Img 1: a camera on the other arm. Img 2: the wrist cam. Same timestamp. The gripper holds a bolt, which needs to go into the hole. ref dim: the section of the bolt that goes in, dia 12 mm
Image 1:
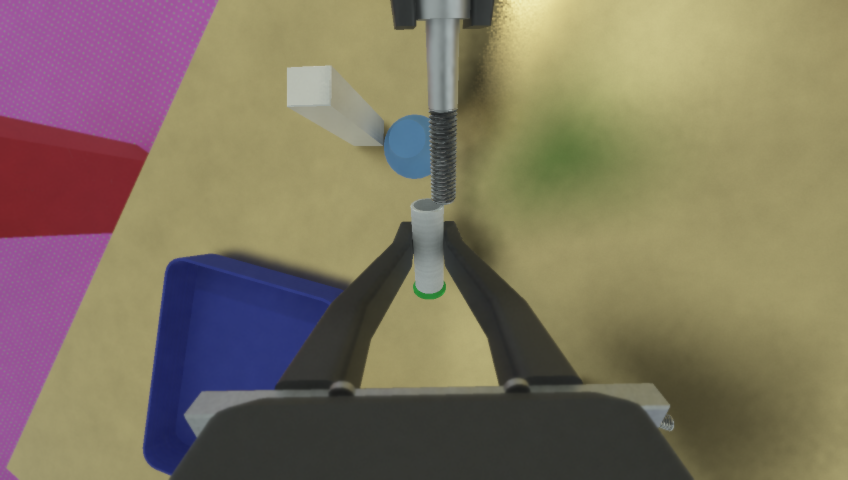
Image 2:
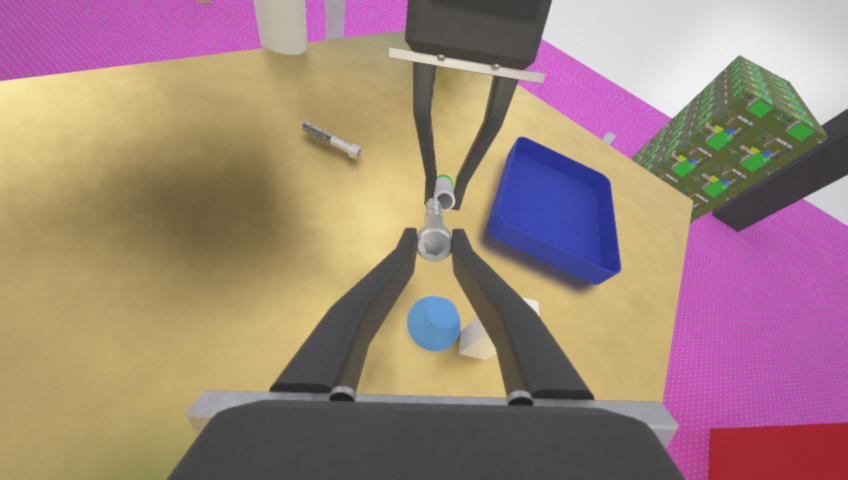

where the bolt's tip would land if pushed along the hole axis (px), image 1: (443, 200)
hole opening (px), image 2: (444, 201)
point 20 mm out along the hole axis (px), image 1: (425, 162)
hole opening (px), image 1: (427, 204)
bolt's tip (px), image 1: (443, 199)
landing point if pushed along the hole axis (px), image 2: (433, 205)
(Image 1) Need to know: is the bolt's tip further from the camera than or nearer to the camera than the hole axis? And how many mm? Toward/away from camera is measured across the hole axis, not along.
further, 4 mm
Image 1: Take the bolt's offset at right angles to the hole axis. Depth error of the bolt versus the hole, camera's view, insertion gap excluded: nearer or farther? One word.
farther
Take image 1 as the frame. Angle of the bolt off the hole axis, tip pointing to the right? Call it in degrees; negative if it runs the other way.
0.7
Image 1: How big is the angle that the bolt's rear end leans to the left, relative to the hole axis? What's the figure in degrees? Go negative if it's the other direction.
0.7
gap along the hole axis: 1 mm
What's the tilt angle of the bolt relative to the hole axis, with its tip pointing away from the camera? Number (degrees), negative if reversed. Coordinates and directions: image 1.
2.9
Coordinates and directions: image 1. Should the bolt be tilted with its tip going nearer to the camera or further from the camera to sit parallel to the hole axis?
nearer
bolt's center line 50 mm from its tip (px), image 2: (433, 227)
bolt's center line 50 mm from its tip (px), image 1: (442, 81)
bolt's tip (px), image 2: (433, 205)
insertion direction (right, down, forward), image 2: [0.02, -0.41, 0.91]
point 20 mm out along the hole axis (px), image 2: (445, 210)
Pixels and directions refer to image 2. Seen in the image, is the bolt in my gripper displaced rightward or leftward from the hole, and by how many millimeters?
Leftward, 8 mm
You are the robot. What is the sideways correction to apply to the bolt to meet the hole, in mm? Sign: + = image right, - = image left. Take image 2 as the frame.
+8 mm
